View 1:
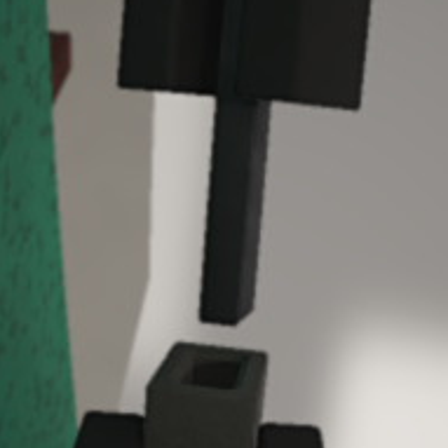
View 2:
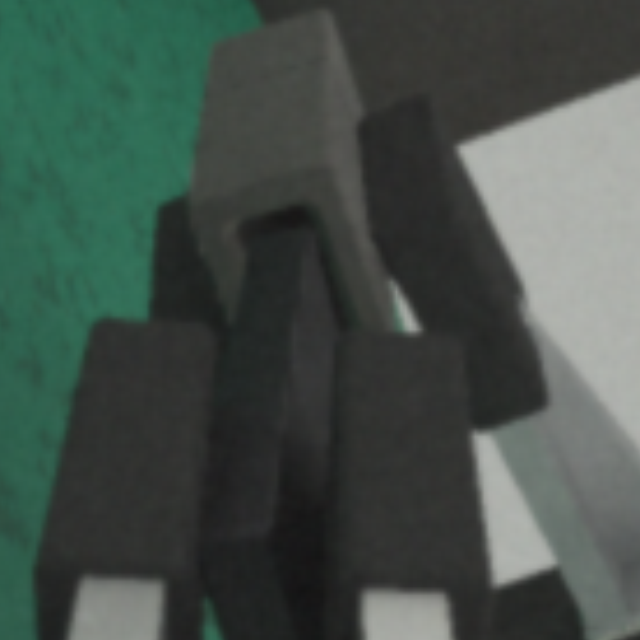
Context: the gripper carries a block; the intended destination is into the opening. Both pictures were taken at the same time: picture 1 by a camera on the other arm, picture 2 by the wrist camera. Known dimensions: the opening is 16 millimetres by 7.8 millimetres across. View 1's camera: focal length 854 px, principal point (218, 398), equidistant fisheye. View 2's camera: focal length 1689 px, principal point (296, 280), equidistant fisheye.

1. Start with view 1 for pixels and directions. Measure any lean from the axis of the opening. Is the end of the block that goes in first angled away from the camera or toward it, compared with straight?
toward
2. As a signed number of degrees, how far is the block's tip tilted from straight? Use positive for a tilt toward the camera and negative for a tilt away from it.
+5°
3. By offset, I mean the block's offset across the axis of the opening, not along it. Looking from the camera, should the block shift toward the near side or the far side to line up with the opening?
Near side
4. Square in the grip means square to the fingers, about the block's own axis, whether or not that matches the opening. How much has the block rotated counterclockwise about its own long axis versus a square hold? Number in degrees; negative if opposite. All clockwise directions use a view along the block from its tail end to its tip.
17
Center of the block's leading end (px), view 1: (226, 318)
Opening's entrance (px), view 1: (212, 367)
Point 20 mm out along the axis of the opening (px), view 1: (223, 236)
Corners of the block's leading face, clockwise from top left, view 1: (200, 323), (218, 310), (250, 314), (235, 327)
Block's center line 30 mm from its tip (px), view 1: (243, 119)
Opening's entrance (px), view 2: (293, 285)
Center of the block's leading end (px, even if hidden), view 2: (297, 295)
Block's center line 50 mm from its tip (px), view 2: (260, 581)
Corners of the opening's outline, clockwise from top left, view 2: (231, 229), (305, 207), (353, 339), (282, 359)
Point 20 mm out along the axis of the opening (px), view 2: (291, 388)
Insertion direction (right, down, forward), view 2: [0.01, -0.47, 0.88]
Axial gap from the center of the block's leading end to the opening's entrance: 7.2 mm
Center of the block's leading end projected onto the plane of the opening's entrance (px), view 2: (298, 261)
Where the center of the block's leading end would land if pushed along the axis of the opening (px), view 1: (222, 363)
